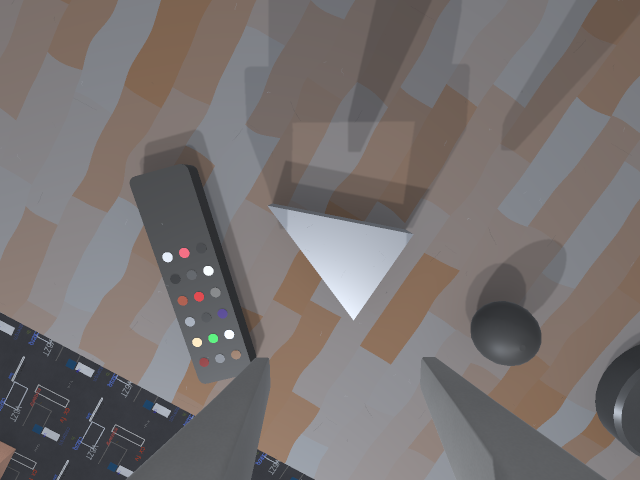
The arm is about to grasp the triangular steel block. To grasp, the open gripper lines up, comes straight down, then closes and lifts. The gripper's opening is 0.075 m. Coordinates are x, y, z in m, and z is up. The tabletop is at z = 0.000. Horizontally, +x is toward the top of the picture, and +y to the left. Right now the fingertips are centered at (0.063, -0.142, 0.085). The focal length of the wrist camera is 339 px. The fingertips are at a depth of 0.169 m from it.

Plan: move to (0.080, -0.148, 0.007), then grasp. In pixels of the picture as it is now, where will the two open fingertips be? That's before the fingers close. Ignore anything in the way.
(294, 289) and (399, 289)

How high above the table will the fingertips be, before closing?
0.007 m

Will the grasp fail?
Yes

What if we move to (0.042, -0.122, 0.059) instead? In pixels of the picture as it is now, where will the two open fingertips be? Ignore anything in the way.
(244, 379) and (372, 379)

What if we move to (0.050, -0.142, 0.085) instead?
(270, 394) and (419, 394)

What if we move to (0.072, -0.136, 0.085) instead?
(258, 354) and (410, 353)

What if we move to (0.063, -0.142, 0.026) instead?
(283, 323) and (395, 322)

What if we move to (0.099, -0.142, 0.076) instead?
(270, 296) and (419, 295)

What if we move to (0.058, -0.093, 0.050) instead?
(199, 347) and (323, 346)
